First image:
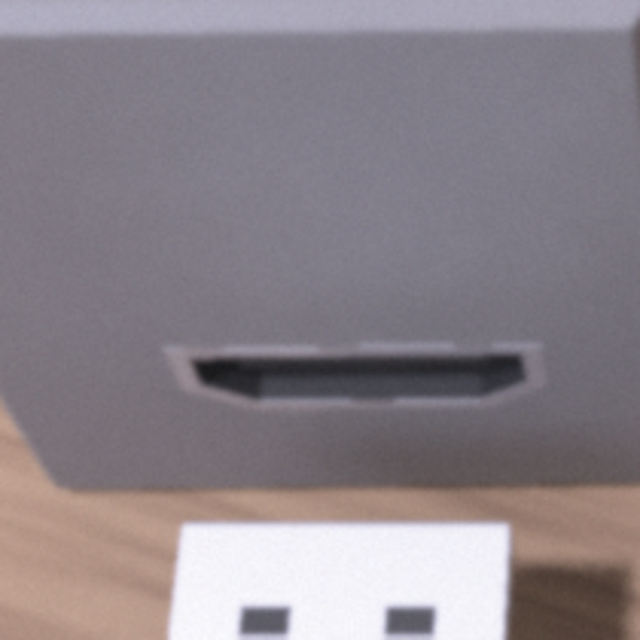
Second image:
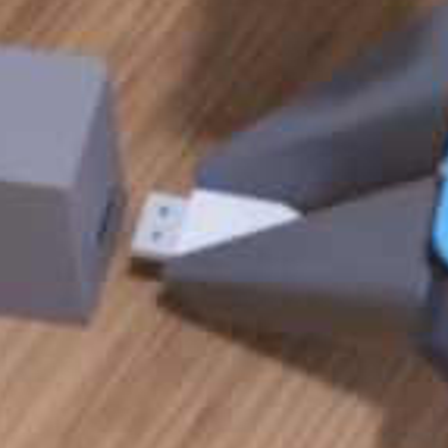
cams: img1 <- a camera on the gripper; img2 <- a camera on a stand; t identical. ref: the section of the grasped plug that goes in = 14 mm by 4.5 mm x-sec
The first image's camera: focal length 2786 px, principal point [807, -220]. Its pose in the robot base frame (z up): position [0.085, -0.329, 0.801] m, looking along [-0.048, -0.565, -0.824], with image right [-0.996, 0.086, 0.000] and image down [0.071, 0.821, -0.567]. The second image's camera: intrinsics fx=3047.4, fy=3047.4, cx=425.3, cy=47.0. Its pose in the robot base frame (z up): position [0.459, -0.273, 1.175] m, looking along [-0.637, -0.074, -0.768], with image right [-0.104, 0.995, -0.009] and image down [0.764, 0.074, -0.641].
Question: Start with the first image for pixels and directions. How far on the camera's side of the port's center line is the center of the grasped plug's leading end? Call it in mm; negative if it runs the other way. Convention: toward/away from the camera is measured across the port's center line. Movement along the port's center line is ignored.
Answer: -1
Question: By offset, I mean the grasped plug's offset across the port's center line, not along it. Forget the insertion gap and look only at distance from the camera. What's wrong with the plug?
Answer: Too far from the camera.
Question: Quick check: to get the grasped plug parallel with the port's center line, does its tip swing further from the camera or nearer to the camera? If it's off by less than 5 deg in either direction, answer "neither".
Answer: neither
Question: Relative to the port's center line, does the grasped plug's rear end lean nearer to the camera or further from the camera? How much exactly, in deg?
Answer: further, 3 deg
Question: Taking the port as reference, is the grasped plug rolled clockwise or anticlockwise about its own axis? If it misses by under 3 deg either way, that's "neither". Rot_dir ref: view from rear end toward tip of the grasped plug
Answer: neither
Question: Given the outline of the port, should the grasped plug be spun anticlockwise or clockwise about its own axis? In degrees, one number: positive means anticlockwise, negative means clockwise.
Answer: 0
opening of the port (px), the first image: [362, 377]
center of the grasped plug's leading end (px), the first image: [353, 536]
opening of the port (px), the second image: [106, 217]
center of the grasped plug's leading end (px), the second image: [139, 226]
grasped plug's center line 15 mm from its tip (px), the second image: [212, 239]
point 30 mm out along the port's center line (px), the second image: [251, 238]
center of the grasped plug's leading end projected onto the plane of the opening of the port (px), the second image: [106, 221]
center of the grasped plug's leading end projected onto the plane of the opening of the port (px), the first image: [365, 387]
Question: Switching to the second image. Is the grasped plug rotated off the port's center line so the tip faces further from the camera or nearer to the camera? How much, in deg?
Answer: nearer, 2 deg
